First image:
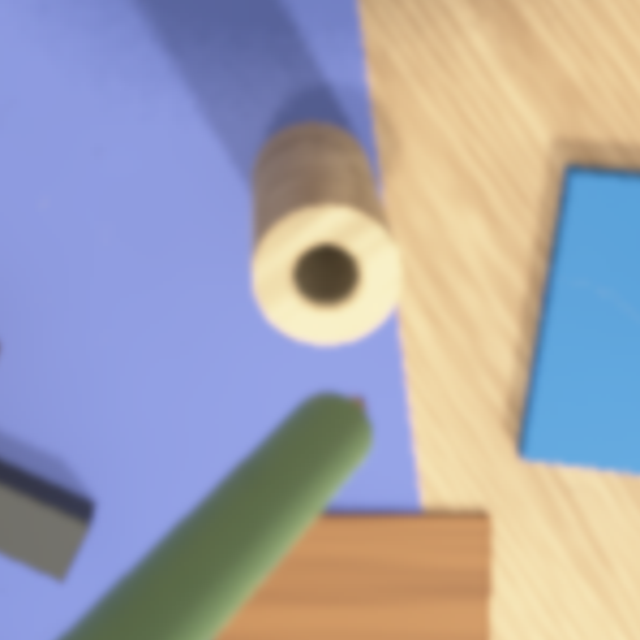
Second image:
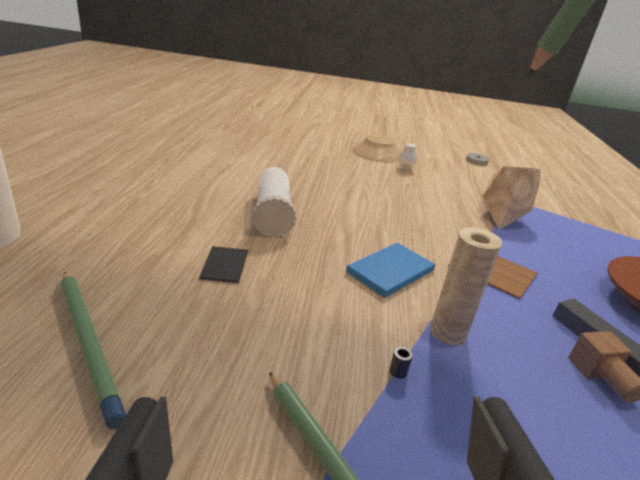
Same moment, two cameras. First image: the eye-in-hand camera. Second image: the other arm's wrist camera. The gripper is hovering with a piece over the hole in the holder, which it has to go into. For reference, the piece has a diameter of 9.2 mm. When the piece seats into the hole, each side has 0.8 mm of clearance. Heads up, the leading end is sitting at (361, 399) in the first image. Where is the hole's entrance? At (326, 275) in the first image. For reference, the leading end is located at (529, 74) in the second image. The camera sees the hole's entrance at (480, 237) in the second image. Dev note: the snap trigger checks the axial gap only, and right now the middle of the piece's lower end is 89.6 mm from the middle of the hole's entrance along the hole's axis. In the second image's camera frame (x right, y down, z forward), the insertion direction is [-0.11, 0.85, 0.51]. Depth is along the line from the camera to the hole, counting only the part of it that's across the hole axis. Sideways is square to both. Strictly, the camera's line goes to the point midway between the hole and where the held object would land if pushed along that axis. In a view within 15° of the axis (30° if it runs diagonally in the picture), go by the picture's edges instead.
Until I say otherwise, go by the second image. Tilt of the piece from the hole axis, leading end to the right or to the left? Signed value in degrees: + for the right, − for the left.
-17

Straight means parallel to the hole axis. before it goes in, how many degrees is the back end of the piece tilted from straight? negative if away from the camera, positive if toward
+7°

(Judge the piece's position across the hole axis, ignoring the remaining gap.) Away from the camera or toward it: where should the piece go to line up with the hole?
Away from it

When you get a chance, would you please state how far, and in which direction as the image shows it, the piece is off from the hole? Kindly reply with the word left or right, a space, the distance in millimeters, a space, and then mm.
left 3.0 mm
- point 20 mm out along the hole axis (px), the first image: (331, 311)
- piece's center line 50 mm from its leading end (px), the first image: (216, 555)
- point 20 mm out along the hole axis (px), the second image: (491, 206)
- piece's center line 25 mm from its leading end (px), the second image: (567, 19)
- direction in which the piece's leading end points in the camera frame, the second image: [-0.32, 0.67, 0.67]
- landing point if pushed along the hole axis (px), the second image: (472, 244)
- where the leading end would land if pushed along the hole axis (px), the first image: (327, 212)

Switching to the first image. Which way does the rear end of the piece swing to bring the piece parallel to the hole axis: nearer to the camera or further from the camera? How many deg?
further, 5 deg
